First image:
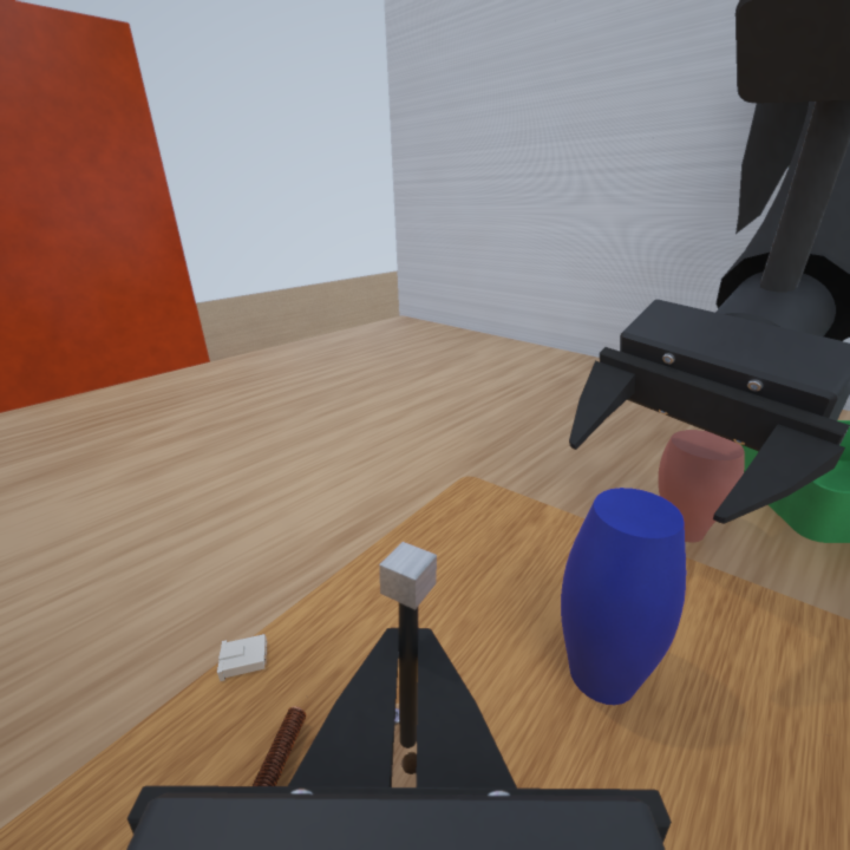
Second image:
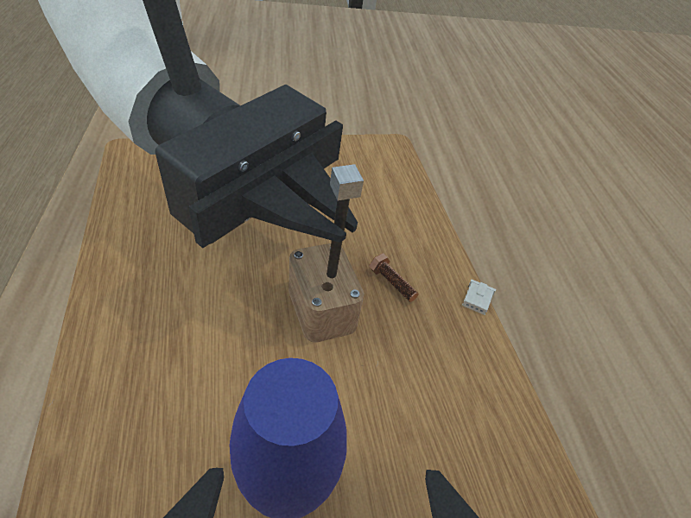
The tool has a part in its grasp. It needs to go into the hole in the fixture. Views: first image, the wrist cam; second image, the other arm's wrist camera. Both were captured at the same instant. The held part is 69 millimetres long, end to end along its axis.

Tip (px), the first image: [408, 740]
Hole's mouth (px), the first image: [411, 762]
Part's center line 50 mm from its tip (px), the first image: [408, 617]
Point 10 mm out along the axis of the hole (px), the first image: [410, 744]
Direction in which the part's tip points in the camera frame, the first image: [-0.02, 0.92, 0.40]
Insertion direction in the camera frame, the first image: [0.03, 0.90, 0.44]
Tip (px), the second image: [331, 274]
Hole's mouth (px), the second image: [327, 286]
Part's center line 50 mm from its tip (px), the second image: [342, 206]
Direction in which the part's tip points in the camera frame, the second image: [-0.11, 0.62, 0.78]
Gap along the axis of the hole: 10 mm
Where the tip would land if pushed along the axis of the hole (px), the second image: [329, 286]
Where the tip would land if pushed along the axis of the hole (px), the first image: [409, 759]

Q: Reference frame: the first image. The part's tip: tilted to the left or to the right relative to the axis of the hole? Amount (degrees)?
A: Left, 3°

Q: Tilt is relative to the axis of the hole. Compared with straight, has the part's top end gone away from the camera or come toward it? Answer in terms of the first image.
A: Away

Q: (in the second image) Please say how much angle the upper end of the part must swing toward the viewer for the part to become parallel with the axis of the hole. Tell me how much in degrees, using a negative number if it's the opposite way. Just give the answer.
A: -4

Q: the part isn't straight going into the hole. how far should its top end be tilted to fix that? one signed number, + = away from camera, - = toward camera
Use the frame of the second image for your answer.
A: +4°
